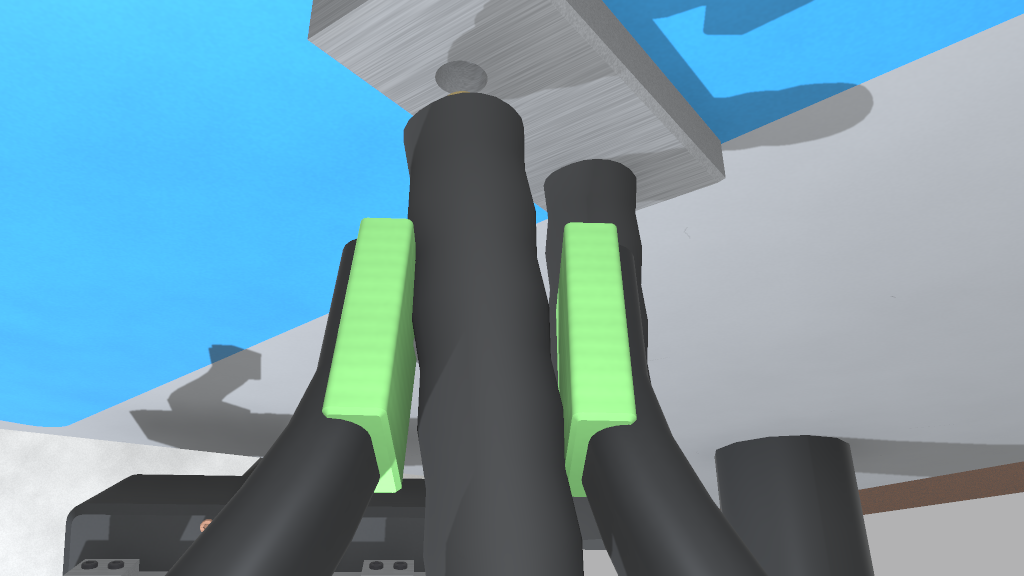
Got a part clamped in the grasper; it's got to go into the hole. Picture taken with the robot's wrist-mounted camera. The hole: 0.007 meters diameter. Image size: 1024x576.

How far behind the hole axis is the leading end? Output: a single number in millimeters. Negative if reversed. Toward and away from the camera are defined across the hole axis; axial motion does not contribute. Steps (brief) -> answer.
Leading end at (461, 104), hole at (461, 78)
Gap along the axis ≈ 5.3 mm
Pushed straight in, it lands at (462, 71)
Its miss has a component of 6.9 px toward the viewer
Scale that way ≈ 5.05 px/mm
Offset = 6.9 / 5.05 = 1.4 mm
So: -1.4
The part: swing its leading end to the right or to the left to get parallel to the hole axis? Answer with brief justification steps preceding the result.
Leading end at (461, 104)
50 mm back along its center line: (497, 495)
If it were straight, that would be at (448, 503)
The difference has a component of 48.1 px to the right
At about 10.03 px/mm, that's 48.1 / 10.03 = 4.8 mm
Its back end leans asin(4.8 / 50) = 6° that way, so its leading end points to the left
So: Right
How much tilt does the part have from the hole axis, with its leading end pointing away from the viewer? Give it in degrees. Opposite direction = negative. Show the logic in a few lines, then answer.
If it were straight, the part would be seen about 52° from end-on
It's seen about 49° from end-on
Its back end leans 52 - 49 = 3° toward the viewer, so its leading end points away from the viewer
So: +3
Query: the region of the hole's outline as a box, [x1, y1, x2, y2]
[435, 60, 487, 95]
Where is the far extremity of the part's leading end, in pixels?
(460, 117)
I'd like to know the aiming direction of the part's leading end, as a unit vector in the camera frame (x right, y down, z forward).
[-0.10, -0.88, 0.46]
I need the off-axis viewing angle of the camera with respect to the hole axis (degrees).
50 degrees
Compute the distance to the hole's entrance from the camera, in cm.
10.6 cm
